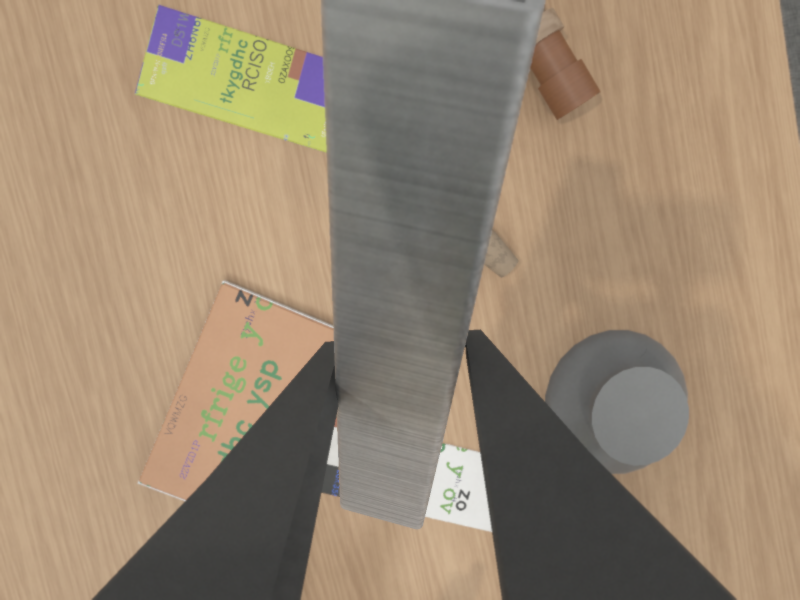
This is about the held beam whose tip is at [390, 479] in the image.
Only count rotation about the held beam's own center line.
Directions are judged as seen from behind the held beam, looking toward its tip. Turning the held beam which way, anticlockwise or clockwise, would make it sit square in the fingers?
Anticlockwise
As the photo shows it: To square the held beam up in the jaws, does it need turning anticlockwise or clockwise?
Anticlockwise
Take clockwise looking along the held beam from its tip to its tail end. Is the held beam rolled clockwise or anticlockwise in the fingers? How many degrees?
Anticlockwise, 16°
